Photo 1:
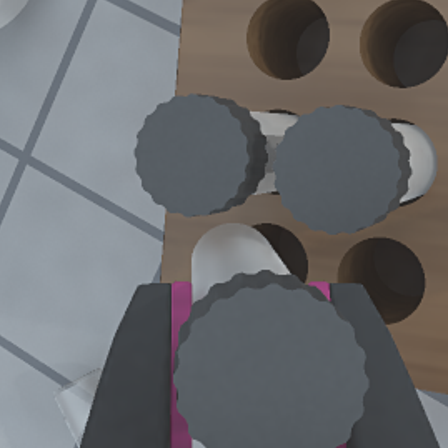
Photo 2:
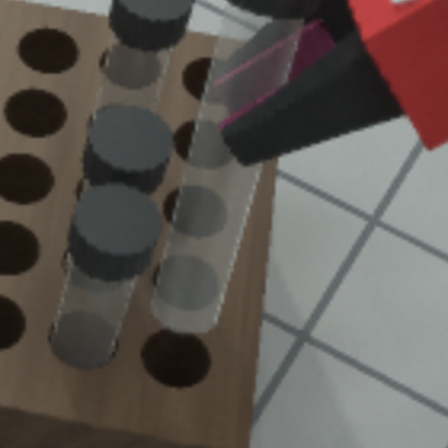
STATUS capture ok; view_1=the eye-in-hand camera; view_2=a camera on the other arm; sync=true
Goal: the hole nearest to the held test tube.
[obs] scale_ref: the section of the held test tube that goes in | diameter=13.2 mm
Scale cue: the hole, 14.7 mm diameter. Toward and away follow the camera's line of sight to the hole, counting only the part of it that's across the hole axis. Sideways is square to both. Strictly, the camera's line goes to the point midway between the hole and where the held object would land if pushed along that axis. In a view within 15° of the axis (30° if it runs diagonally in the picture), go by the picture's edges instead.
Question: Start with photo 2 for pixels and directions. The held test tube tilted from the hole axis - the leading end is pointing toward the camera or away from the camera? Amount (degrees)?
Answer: Toward, 20°
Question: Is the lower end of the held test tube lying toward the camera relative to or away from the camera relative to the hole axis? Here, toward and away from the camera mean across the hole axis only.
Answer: Toward
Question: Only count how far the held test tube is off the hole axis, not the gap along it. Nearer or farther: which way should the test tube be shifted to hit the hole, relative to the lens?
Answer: Farther
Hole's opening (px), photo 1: (267, 265)
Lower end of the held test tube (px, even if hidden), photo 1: (232, 263)
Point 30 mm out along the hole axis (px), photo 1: (207, 289)
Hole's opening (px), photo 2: (176, 358)
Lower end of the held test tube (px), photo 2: (182, 317)
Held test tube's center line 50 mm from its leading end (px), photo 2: (245, 86)
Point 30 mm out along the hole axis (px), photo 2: (209, 275)
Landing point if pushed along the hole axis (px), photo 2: (165, 360)
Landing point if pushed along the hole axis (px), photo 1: (262, 253)
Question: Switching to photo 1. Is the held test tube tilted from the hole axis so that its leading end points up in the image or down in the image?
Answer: Up
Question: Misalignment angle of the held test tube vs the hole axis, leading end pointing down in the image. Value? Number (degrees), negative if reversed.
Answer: -8
